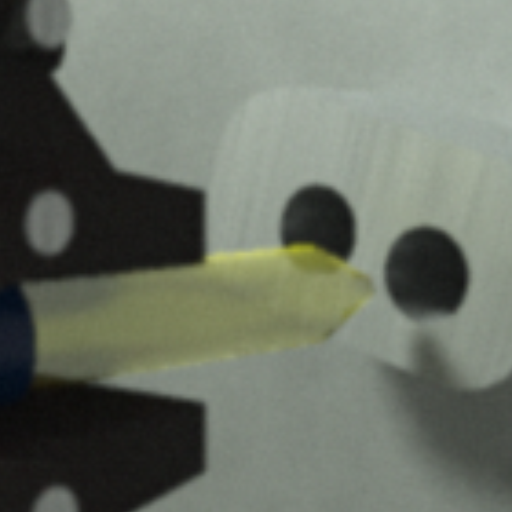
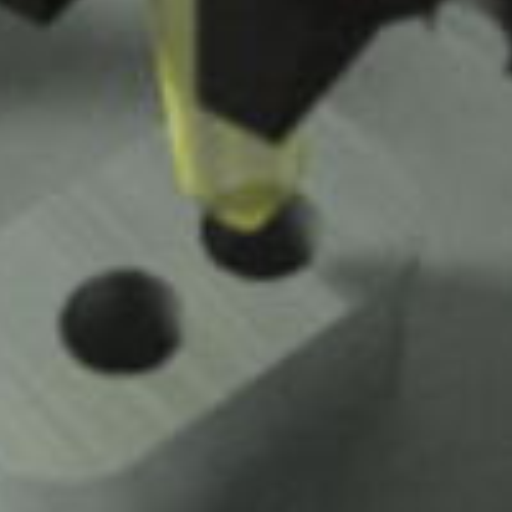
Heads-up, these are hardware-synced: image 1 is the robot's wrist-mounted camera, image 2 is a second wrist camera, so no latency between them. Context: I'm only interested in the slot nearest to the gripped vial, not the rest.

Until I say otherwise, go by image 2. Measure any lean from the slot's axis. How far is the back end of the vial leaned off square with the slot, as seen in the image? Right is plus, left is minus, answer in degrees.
-4°
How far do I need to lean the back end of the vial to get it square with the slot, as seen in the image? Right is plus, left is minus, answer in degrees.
4°
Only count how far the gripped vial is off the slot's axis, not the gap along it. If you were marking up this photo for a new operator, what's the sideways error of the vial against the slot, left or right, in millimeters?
Left, 1.2 mm
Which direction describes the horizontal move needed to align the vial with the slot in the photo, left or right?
Right
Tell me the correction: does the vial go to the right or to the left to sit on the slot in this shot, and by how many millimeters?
To the right, 1.2 millimeters
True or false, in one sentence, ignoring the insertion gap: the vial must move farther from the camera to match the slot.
True, it must move farther from the camera.
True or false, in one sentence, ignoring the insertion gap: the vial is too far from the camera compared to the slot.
False, it is not too far from the camera.
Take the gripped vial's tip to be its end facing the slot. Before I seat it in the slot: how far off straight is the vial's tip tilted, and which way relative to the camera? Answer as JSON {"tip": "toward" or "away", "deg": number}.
{"tip": "away", "deg": 7}
